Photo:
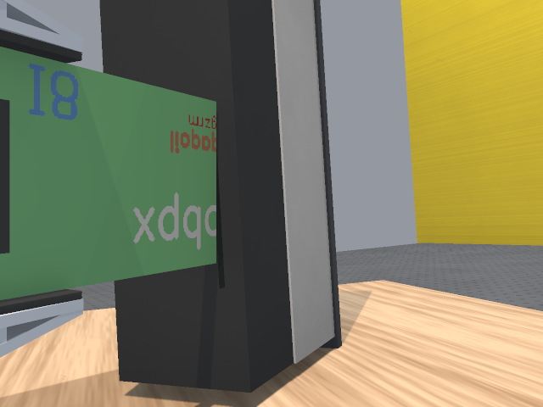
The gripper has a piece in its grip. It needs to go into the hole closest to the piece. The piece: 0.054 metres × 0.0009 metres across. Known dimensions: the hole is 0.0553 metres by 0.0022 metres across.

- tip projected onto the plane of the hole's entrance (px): (217, 182)

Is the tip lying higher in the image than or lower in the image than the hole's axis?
higher

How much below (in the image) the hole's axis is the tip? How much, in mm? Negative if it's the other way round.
-8.2
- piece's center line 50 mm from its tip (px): (101, 177)
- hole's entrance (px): (217, 206)
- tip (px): (215, 182)
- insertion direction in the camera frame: [0.42, 0.00, 0.91]
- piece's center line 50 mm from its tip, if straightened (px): (114, 177)
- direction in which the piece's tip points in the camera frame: [0.50, 0.00, 0.87]
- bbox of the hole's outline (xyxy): [210, 125, 225, 288]
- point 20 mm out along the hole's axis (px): (184, 207)

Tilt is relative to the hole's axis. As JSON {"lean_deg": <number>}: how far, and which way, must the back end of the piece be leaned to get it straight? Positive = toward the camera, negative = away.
{"lean_deg": 5}

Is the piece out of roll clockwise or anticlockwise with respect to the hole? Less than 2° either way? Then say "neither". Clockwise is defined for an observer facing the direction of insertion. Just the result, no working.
clockwise
